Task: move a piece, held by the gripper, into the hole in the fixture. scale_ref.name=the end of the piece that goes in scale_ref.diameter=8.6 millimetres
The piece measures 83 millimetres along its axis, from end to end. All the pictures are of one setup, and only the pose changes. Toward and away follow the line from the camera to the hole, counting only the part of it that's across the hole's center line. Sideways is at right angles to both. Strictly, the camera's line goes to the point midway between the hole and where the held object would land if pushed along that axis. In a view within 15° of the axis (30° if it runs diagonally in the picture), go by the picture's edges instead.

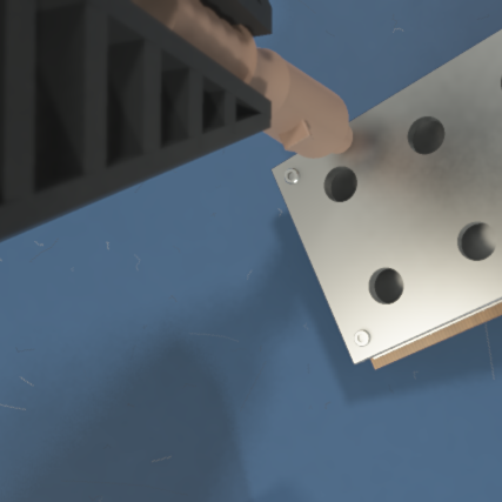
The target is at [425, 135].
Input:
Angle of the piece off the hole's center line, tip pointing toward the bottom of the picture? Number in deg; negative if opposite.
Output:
0
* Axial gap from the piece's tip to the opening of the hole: 0.3 mm

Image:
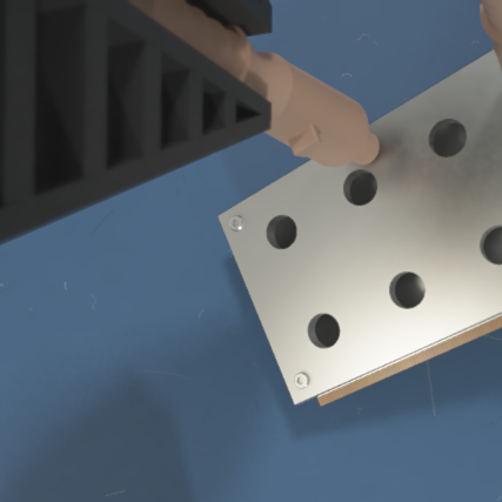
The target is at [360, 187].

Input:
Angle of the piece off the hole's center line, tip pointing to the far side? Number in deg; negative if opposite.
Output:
-6
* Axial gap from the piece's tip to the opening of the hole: 0.9 mm

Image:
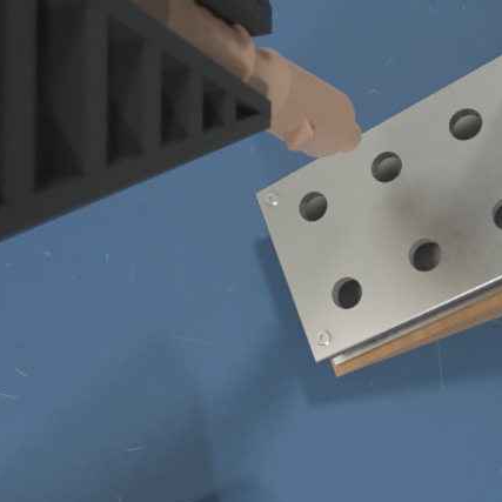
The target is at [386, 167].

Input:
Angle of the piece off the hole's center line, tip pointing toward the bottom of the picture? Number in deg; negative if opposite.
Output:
-9
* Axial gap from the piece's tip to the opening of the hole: 25.0 mm

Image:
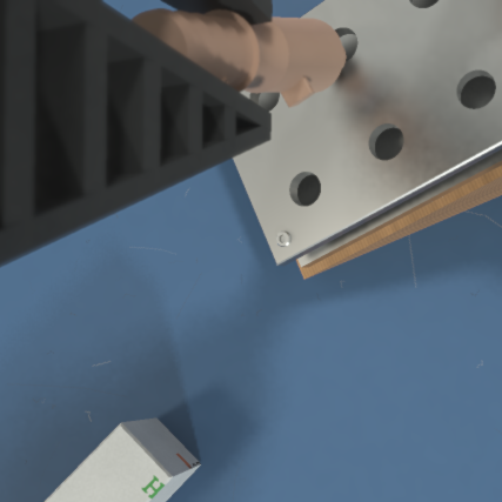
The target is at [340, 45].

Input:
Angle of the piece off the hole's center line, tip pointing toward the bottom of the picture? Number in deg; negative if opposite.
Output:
-18

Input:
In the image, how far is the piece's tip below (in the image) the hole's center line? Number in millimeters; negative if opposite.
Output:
+4.5
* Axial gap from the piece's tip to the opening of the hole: 4.4 mm

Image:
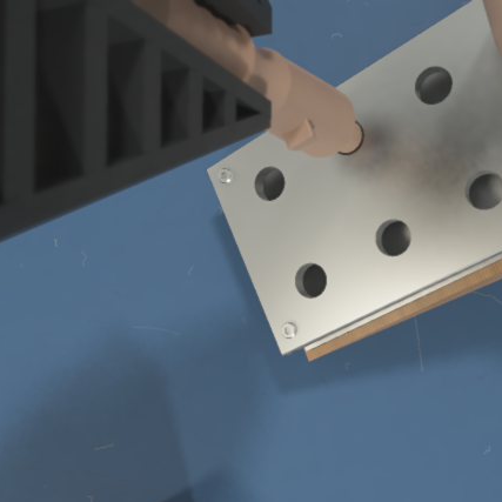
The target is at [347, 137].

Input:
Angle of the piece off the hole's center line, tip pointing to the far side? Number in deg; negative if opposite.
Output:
0

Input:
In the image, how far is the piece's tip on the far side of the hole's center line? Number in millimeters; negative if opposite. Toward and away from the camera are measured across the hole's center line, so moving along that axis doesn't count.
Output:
0.0
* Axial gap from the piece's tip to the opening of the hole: 0.1 mm

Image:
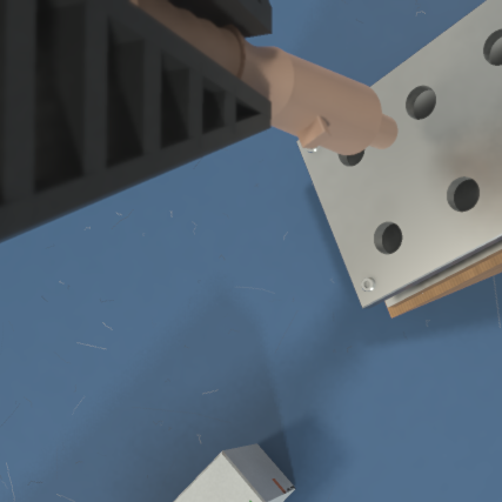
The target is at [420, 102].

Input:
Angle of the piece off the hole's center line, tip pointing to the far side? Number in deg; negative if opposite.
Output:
0
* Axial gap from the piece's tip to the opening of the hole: 20.5 mm

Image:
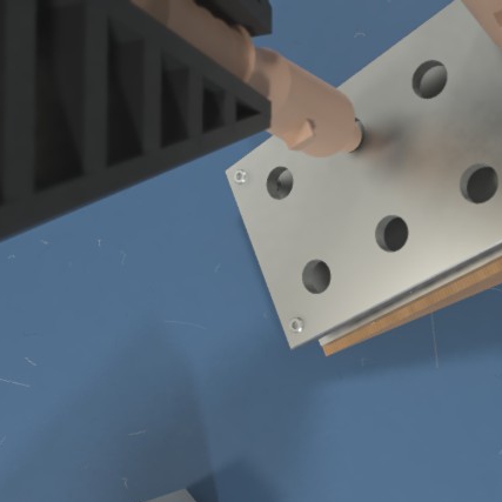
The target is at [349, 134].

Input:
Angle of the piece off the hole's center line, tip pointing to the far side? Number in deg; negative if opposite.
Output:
+8

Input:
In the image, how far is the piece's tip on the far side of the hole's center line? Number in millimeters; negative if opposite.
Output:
-1.2
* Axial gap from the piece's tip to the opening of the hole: 2.5 mm

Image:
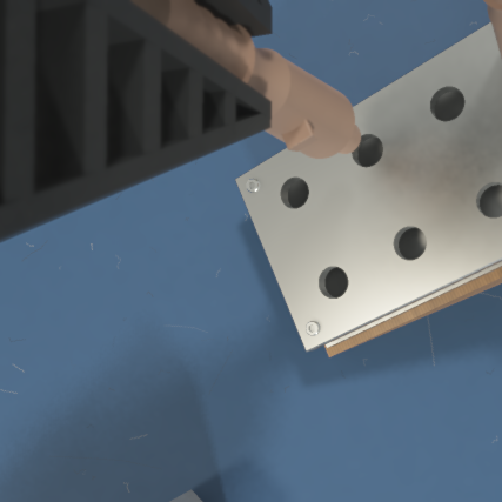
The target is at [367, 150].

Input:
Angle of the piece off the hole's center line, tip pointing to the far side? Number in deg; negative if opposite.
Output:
0

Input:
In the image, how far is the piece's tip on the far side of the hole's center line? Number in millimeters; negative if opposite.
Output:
0.0
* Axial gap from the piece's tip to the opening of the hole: 16.3 mm
